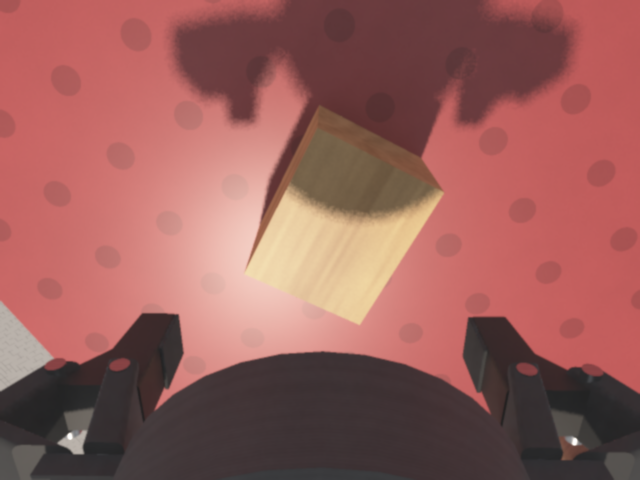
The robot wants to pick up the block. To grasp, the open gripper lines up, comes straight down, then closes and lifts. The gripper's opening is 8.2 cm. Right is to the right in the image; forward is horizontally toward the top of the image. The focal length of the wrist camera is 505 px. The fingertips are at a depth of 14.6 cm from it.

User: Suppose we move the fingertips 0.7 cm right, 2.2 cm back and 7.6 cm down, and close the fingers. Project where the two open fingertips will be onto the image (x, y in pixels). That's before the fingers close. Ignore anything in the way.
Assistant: [248, 277] and [432, 279]

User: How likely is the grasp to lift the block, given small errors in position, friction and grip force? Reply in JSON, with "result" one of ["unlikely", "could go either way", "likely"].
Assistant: {"result": "unlikely"}

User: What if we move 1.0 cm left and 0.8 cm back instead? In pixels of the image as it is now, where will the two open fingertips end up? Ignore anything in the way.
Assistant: [149, 355] and [426, 359]

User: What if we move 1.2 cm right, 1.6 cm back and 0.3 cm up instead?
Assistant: [225, 386] and [501, 389]

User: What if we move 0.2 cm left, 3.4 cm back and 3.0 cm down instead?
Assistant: [208, 364] and [429, 366]

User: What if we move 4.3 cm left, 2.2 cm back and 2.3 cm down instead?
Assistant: [83, 347] and [316, 350]

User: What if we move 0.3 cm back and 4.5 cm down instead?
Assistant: [214, 272] and [433, 274]

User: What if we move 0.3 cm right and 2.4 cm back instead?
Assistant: [201, 397] and [466, 401]

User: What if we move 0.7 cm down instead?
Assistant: [187, 320] and [459, 323]
